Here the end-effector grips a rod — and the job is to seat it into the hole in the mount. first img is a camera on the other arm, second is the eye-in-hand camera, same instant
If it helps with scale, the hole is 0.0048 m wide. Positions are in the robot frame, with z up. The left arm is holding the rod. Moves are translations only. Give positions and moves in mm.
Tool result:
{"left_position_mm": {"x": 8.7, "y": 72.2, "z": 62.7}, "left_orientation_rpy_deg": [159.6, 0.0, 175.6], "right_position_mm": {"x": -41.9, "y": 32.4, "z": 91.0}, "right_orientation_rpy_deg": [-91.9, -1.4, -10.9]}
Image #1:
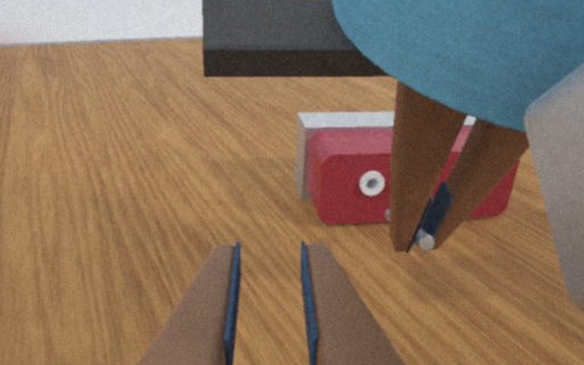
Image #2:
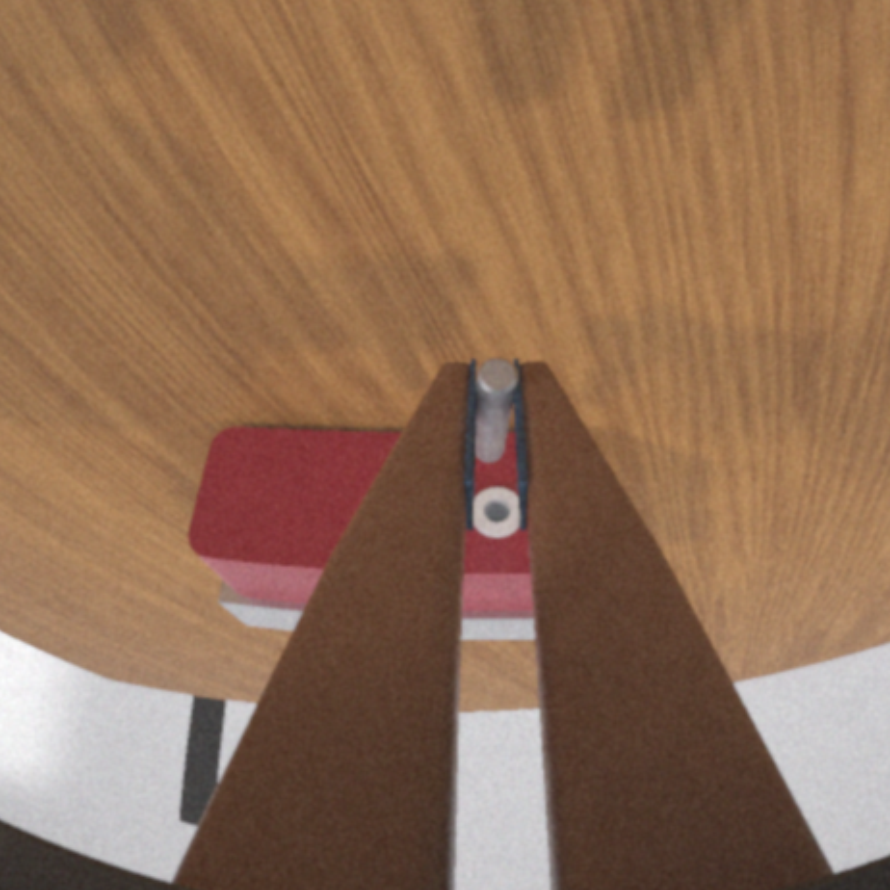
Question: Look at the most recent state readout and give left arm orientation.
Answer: [159.6, 0.0, 175.6]
